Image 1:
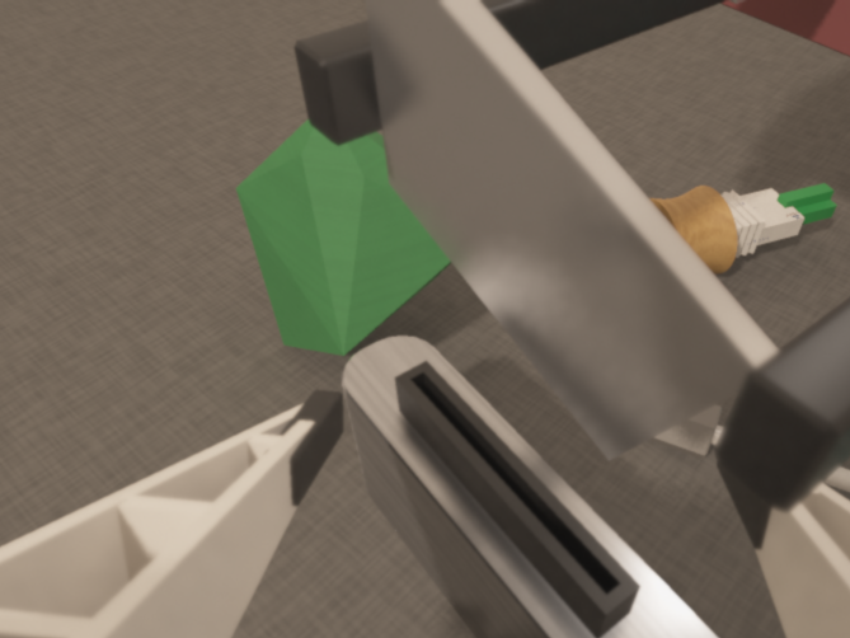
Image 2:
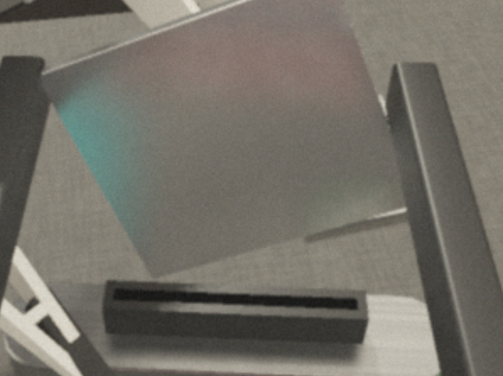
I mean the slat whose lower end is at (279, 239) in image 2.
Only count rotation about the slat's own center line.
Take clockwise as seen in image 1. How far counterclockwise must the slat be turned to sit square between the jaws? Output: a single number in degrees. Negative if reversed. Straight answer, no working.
3.0
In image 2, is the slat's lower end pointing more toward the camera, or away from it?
away
